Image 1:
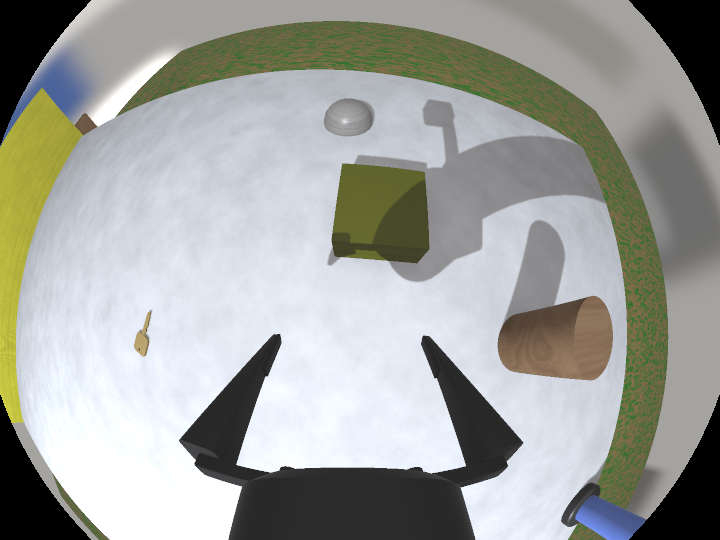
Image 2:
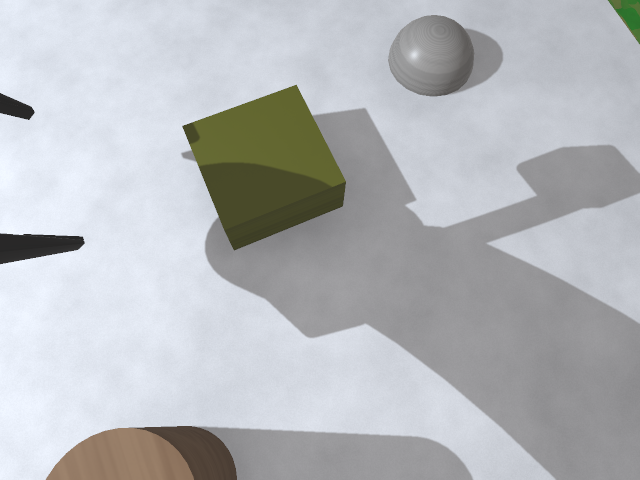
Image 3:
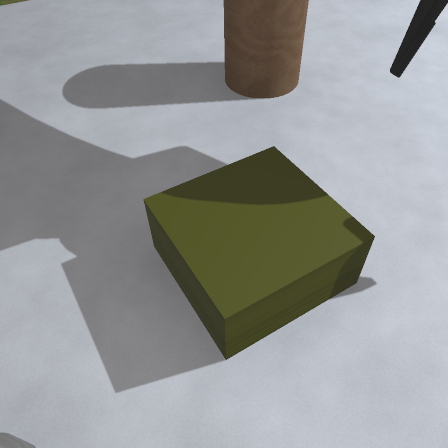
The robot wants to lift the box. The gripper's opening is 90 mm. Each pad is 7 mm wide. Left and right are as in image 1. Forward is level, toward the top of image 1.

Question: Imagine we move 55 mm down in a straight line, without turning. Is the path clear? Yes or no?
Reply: Yes
